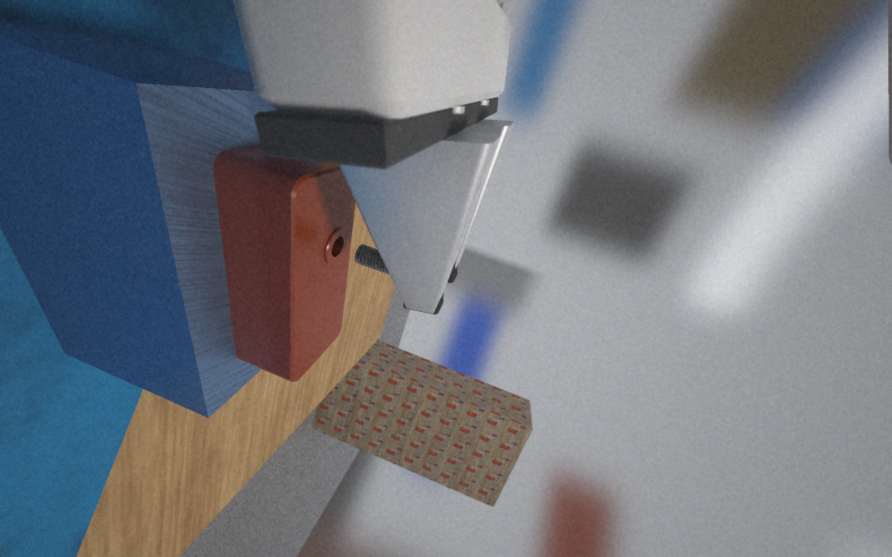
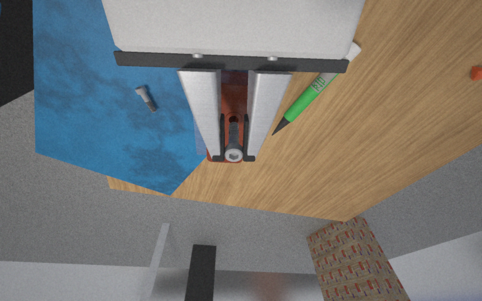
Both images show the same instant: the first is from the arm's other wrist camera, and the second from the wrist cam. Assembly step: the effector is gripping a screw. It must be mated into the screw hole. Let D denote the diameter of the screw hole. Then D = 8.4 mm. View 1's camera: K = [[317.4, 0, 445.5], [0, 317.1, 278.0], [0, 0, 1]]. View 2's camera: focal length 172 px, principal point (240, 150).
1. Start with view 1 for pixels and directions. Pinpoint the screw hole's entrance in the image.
(337, 246)

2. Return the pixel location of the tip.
(359, 253)

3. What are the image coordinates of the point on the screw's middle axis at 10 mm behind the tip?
(383, 262)

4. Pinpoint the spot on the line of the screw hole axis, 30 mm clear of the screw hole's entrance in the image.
(410, 273)

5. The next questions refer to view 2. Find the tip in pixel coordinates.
(233, 125)

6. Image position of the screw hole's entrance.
(233, 120)

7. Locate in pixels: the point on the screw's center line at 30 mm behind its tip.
(233, 151)

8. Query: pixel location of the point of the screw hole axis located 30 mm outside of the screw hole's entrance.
(233, 143)

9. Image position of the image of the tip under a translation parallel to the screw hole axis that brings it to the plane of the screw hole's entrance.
(233, 119)

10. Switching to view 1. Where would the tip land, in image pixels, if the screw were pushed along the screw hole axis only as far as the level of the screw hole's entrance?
(337, 245)

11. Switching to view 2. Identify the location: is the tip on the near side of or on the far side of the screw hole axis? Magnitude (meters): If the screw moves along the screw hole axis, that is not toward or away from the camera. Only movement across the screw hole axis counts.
Near side, 0.001 m

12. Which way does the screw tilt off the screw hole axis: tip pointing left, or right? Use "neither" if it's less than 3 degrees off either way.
neither

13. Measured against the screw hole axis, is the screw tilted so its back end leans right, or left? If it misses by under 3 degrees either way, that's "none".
none

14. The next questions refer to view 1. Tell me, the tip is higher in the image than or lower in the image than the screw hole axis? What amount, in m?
Higher, 0.001 m
